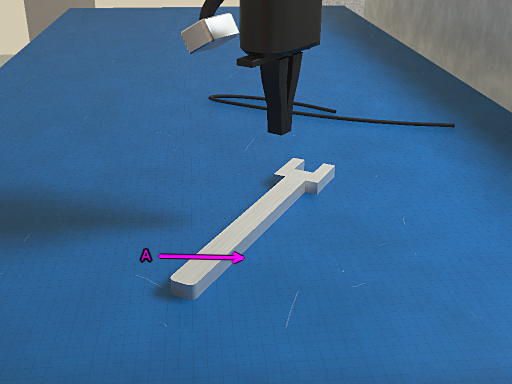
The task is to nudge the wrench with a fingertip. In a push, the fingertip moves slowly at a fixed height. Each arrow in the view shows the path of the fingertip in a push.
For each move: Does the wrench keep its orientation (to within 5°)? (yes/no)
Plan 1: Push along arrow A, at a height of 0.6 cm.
no
